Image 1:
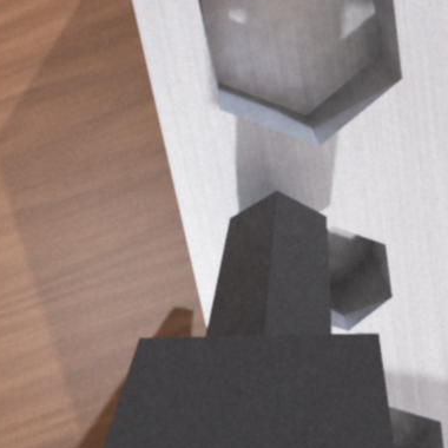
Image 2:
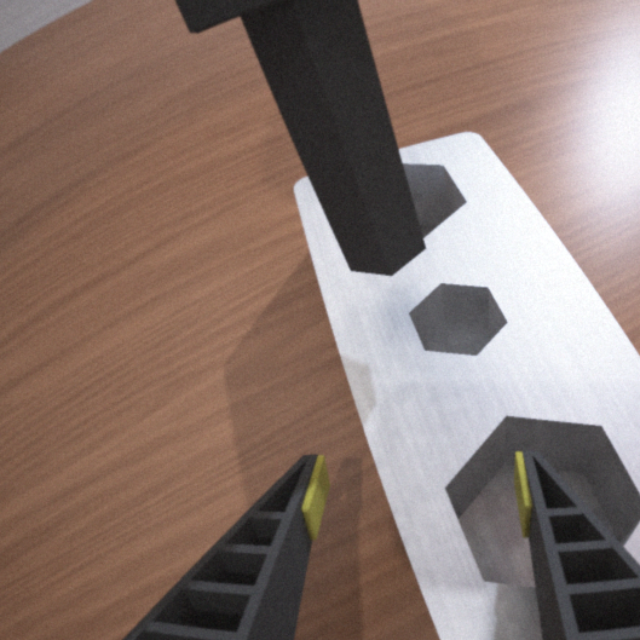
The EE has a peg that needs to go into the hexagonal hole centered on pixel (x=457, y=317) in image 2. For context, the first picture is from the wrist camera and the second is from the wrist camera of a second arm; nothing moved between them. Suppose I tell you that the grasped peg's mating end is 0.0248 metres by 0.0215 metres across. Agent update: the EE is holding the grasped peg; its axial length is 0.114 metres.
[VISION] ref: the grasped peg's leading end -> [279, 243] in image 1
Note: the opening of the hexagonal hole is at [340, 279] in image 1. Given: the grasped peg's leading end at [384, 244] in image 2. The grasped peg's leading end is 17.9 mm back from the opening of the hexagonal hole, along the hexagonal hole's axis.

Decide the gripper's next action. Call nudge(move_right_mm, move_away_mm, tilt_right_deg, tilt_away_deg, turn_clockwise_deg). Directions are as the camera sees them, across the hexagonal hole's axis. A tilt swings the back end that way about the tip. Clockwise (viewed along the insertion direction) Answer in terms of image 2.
nudge(17.1, -15.6, 6, 2, -7)
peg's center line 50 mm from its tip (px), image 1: [271, 346]
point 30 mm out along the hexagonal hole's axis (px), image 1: [357, 330]
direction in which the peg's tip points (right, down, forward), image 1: [-0.04, -0.47, 0.88]
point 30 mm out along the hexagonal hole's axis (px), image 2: [451, 241]
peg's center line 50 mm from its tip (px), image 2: [331, 92]
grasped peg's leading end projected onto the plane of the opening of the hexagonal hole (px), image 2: [393, 286]
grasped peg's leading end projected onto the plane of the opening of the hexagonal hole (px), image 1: [274, 218]
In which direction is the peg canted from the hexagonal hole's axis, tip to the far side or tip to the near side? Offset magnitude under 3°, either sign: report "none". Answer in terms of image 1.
none
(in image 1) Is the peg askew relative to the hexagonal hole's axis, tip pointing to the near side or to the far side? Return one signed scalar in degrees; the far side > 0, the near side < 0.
0
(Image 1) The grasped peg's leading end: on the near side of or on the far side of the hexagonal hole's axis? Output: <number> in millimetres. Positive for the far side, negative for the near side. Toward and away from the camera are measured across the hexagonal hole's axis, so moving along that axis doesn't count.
-20.2
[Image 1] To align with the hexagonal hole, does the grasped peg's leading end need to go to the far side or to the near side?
far side
